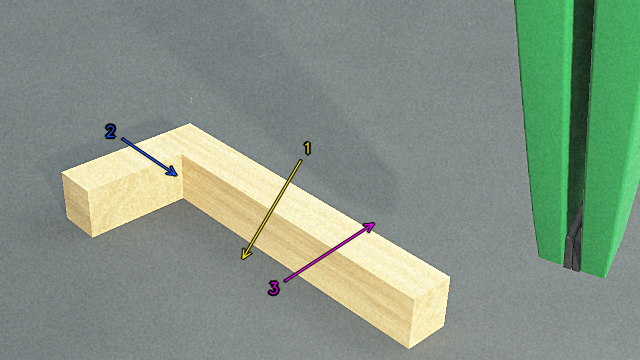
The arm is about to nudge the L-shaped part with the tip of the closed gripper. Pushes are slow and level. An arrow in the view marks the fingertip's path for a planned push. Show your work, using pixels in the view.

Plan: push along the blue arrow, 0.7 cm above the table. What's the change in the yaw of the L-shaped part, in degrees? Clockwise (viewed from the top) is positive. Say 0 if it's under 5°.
Center of mass: (247, 213)
Path: (122, 138) to (175, 174)
Looking along the push, its line passes 0.1 cm right of the center of mass.
That leaves almost no lever to turn it.
Answer: 0
